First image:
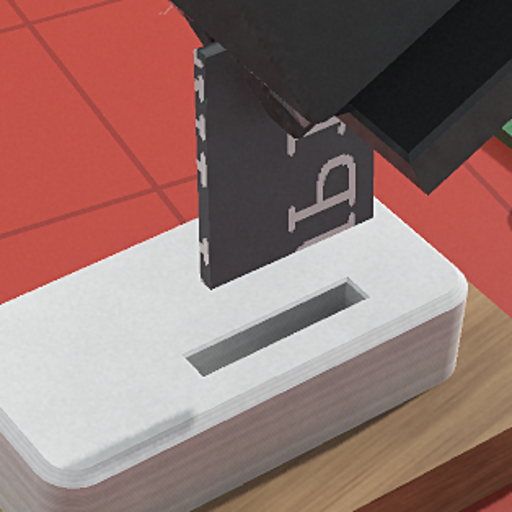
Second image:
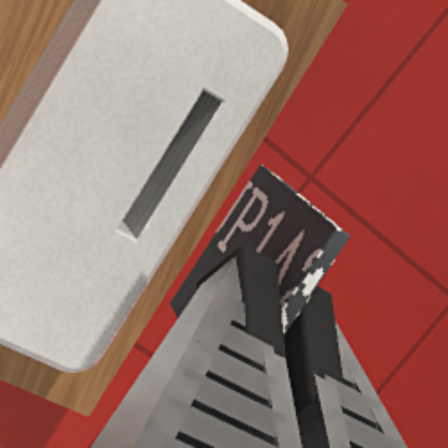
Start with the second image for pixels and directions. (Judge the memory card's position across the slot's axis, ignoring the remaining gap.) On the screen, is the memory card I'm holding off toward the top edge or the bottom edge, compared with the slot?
bottom
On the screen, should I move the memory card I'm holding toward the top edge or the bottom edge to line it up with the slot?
top
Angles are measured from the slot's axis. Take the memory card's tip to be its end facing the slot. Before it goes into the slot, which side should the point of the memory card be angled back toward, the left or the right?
It should be angled back toward the left.
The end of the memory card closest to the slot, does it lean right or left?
It leans right.
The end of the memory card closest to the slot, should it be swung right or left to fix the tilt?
It should be swung left.
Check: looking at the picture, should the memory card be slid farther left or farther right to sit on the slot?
Farther left
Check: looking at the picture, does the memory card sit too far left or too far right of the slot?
Too far right
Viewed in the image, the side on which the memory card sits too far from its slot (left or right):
Right
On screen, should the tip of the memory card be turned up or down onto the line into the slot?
up
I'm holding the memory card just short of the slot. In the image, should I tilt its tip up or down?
Up
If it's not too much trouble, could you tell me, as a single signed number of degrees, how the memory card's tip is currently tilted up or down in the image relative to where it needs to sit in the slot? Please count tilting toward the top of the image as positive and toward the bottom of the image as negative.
-4°
